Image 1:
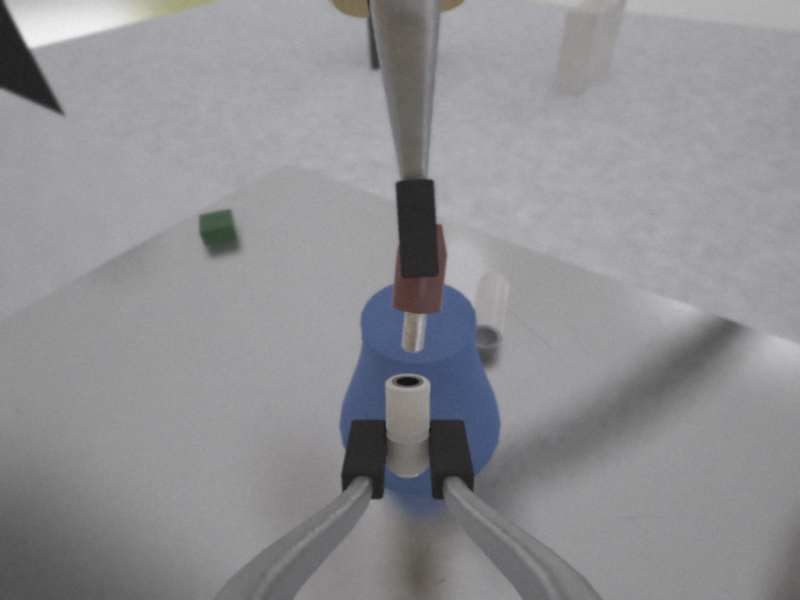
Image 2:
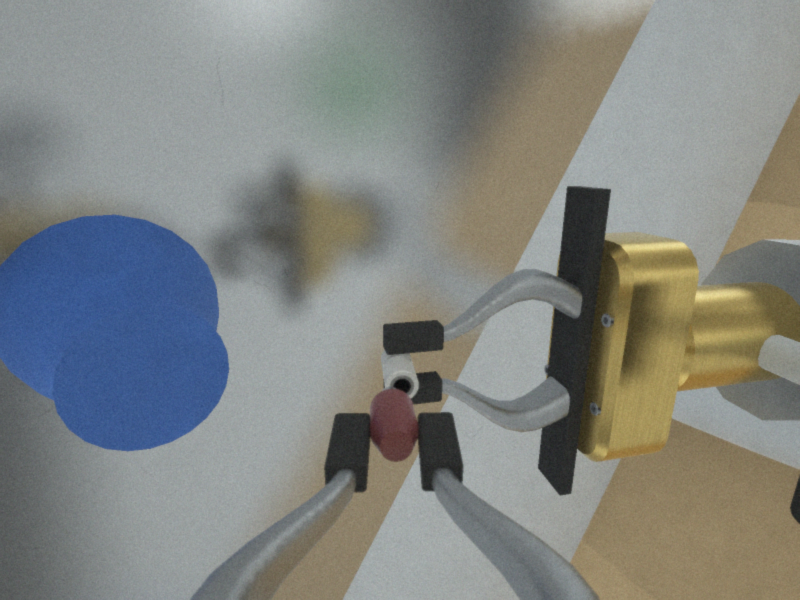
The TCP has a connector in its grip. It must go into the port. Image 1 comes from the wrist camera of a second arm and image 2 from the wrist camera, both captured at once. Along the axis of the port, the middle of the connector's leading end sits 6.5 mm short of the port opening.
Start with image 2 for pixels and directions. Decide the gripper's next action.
Tilt the connector's tail end 6° to the far side, pivoting on its tip. Move the connector 4.2 mm right and 1.8 mm to the far side. Then slide it straight in.
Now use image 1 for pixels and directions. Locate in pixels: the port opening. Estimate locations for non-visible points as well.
(407, 381)
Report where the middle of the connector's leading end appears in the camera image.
(411, 350)
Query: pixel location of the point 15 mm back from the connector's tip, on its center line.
(418, 291)
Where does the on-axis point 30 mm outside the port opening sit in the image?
(407, 259)
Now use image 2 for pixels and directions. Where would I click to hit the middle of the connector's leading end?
(389, 393)
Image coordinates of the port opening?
(402, 386)
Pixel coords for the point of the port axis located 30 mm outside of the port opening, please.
(413, 440)
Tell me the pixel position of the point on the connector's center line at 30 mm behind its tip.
(396, 442)
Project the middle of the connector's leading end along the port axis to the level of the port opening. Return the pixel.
(387, 384)
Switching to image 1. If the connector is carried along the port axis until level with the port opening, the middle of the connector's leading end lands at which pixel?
(411, 374)
